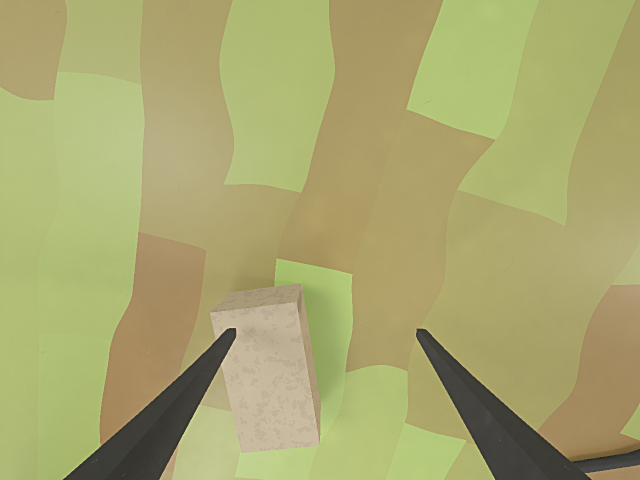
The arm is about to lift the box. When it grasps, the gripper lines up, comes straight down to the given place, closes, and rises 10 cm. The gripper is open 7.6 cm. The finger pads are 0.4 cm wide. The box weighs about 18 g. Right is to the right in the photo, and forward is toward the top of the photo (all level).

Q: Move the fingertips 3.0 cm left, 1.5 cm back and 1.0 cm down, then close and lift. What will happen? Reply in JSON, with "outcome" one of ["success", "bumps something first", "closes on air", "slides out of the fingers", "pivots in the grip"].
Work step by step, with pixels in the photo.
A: Open fingertips: (183, 349) and (342, 349)
Their height above the table: 1.9 cm
Way in: clear.
The fingers overlap it by 0.5 cm from their tips.
Width at the pads: 3.9 cm
Once gripped, the pads press on it about 10° from head-on.
Weight: about 18 g
Center of mass: (272, 364), 1.4 cm horizontally from the middle of where it's gripped
The pads can hold that.
Answer: {"outcome": "success"}

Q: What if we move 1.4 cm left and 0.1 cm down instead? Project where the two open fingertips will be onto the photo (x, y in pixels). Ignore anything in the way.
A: (205, 329) and (382, 330)

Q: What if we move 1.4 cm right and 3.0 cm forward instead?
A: (266, 263) and (456, 262)

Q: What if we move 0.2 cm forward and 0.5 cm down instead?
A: (239, 323) and (412, 323)

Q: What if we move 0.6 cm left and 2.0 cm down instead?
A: (238, 311) and (390, 311)
